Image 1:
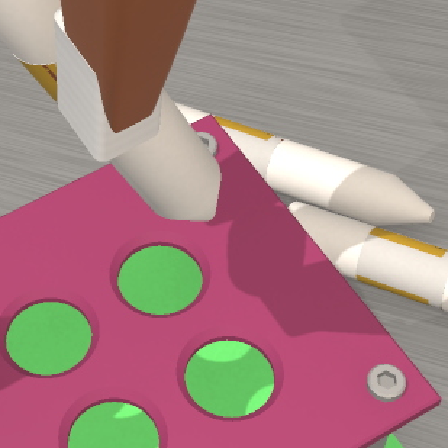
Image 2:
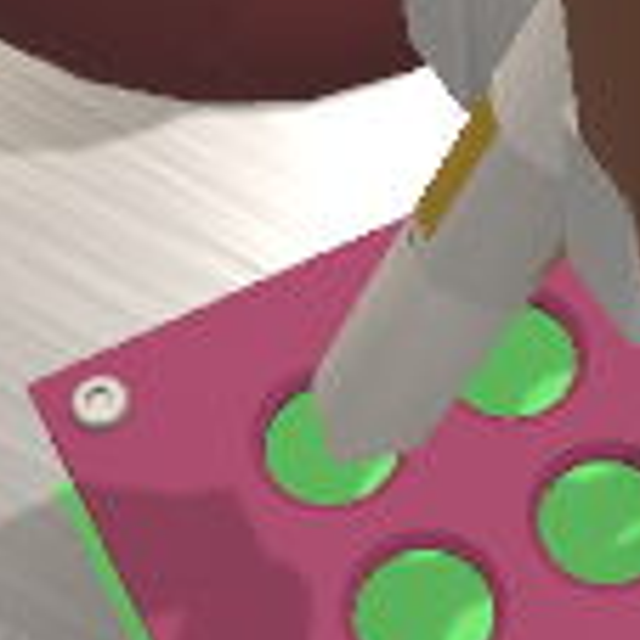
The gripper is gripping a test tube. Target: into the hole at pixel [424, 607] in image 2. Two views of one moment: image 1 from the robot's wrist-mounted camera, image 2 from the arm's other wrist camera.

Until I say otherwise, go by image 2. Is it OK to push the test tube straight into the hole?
Not yet. Swing the test tube's tail end 22 degrees left and 4 degrees to the near side, pivoting on its tip. Shift the test tube 5 mm right and 7 mm to the near side. Then guide it straight in.
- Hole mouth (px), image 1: (159, 273)
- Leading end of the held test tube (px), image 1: (206, 212)
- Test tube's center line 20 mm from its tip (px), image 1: (150, 143)
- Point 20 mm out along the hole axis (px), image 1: (158, 196)
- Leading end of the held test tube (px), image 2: (341, 450)
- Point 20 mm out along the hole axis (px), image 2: (417, 533)
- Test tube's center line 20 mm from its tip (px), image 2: (423, 327)
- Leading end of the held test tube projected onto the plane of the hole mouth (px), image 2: (358, 548)
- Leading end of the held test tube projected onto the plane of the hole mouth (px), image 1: (203, 304)
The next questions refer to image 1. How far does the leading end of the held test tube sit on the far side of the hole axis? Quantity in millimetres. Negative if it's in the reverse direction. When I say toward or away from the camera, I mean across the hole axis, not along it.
-5
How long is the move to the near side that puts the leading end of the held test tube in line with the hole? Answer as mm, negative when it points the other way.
-5
